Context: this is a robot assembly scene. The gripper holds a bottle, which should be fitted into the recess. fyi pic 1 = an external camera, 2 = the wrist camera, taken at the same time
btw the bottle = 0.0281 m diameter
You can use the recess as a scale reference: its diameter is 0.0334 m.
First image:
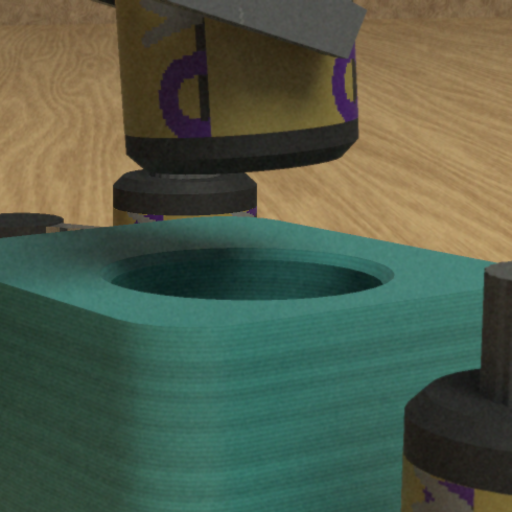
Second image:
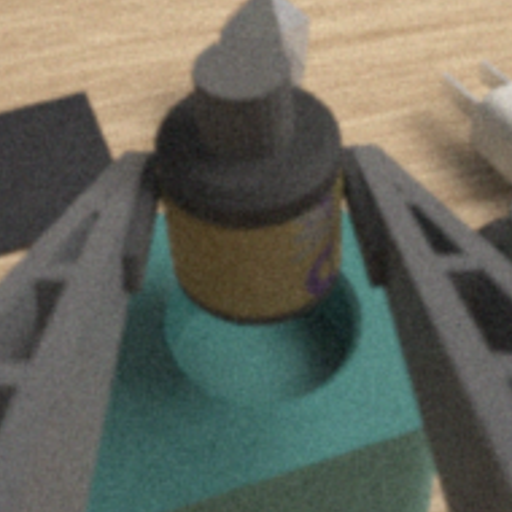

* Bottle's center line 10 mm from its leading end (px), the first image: [237, 79]
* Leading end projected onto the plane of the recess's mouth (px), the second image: [258, 315]
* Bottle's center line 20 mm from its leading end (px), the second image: [250, 177]
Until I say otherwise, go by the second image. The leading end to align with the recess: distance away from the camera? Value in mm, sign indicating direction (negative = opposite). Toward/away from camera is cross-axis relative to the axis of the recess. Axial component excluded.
0.5
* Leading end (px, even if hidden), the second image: [256, 260]
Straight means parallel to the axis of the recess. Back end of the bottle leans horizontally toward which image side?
Left
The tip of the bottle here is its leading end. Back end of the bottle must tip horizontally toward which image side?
Right
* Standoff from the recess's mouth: 13.7 mm
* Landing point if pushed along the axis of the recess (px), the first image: [241, 272]
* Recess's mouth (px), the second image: [258, 312]
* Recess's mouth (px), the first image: [245, 271]
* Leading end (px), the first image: [242, 161]
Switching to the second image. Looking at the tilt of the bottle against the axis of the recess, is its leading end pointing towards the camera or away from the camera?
Away
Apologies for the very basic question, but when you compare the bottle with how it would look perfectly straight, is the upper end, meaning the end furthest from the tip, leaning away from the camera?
No
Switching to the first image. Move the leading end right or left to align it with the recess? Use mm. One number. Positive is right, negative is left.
0.5
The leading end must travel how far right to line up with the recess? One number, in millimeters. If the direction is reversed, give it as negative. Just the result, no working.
0.5
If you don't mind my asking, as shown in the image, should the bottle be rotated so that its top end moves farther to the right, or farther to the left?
Its top end should move 4° farther to the right.
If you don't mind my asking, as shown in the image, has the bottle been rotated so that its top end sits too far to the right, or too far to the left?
Its top end sits 4° too far to the left.
